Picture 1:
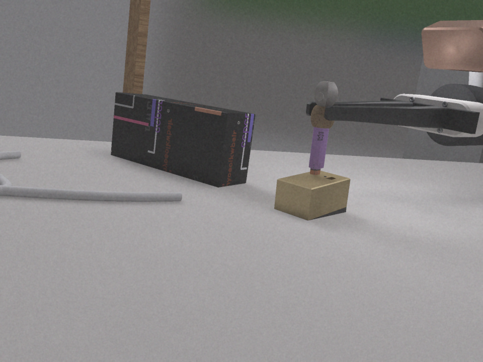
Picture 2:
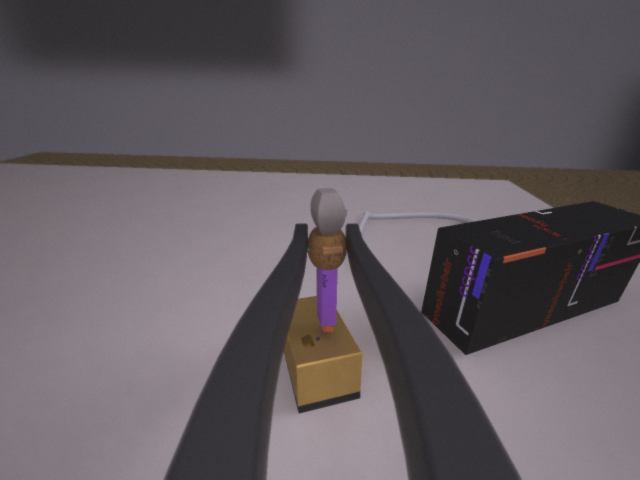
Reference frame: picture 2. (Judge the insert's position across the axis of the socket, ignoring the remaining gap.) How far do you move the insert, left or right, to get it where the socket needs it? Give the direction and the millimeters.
9.3 mm left
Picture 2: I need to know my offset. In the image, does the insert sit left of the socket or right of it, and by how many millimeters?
Right of it, 9.3 mm
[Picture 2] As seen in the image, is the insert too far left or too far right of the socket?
Too far right
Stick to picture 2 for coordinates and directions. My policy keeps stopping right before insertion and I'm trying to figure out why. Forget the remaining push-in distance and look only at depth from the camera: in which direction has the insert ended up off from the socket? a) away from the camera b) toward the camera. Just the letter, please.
a
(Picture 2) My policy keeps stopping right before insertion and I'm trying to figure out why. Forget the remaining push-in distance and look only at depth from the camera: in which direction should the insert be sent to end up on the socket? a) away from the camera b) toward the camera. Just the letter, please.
b
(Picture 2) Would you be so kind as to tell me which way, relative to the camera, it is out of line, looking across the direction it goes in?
Away from the camera
